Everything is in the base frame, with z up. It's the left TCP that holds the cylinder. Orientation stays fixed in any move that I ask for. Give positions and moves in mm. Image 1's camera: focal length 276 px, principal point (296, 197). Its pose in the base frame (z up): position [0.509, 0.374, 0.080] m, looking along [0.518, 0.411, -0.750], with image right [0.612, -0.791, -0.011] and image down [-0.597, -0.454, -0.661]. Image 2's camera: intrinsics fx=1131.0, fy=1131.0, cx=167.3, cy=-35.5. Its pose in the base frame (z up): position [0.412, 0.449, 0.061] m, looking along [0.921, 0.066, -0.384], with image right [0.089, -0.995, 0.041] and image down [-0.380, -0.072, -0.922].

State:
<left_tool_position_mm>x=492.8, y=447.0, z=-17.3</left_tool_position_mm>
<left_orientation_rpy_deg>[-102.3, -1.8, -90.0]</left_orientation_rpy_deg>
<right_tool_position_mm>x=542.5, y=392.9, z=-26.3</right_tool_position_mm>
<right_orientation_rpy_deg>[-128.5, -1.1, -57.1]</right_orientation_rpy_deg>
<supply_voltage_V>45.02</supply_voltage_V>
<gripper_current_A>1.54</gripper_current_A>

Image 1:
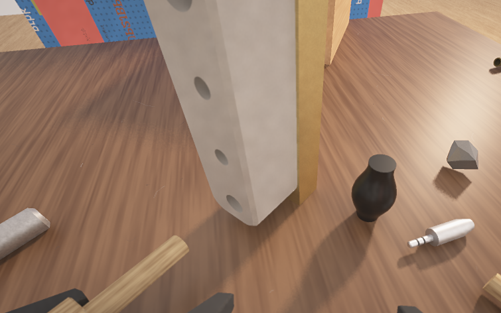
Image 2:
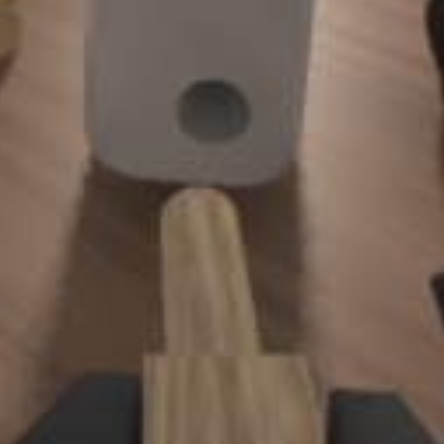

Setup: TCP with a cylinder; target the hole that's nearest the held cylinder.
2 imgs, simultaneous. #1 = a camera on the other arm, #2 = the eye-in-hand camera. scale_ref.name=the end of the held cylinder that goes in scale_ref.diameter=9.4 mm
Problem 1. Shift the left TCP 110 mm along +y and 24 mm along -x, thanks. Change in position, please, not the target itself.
x=-24.0, y=110.0, z=0.0
